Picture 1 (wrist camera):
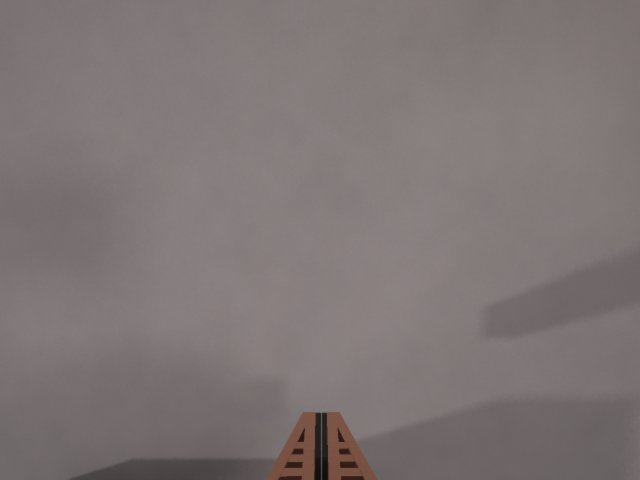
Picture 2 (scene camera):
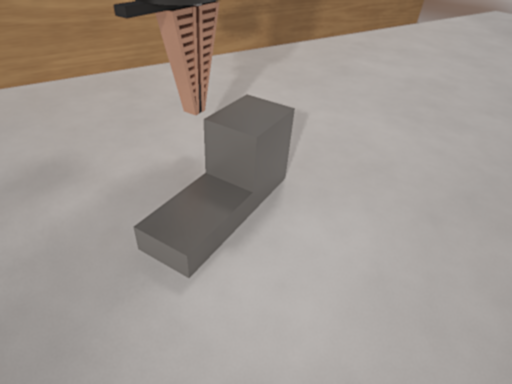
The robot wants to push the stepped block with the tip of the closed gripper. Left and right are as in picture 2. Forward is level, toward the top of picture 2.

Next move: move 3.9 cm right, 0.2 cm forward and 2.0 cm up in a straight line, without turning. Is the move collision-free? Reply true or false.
true
